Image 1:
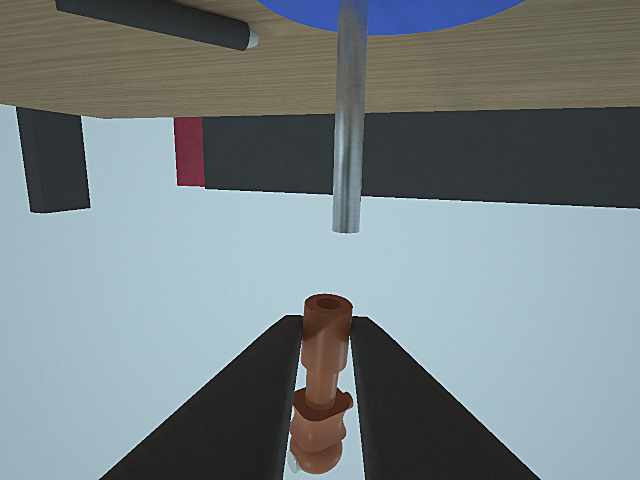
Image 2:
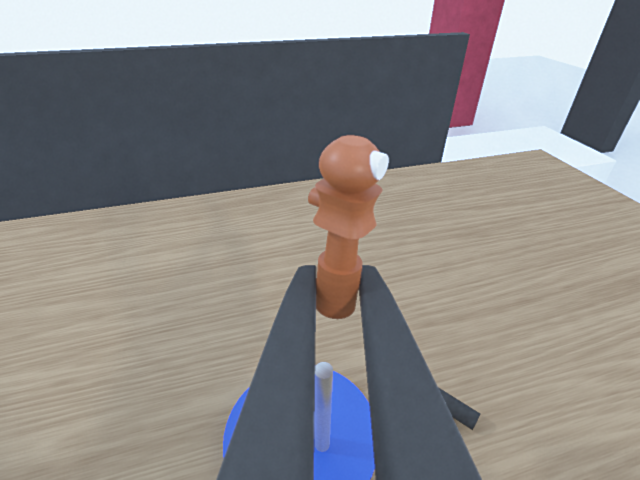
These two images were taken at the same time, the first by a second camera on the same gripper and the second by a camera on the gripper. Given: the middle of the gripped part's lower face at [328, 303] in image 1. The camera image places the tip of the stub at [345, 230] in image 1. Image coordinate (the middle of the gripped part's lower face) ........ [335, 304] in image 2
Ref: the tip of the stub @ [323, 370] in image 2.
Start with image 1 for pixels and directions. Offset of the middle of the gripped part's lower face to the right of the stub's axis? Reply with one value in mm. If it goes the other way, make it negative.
-4.6
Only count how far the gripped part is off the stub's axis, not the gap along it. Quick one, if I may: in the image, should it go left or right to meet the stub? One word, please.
right
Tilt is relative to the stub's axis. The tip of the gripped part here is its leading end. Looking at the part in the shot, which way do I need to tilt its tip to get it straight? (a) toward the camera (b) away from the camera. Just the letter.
b
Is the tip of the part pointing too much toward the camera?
Yes
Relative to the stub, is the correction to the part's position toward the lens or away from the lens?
Toward the lens
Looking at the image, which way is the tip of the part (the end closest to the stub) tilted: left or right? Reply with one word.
right
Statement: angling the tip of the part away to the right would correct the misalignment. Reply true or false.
false
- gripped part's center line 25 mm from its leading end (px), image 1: [322, 368]
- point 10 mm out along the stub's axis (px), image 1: [344, 264]
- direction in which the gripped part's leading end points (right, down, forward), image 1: [0.07, -0.96, -0.27]
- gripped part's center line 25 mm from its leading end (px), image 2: [341, 253]
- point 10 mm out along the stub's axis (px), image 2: [324, 355]
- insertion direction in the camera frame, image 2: [-0.01, 0.79, 0.61]
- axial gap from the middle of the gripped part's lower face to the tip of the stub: 26.7 mm
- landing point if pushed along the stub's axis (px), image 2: [333, 346]
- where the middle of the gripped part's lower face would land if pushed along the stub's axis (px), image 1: [330, 224]
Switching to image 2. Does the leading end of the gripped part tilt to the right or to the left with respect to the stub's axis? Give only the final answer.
left
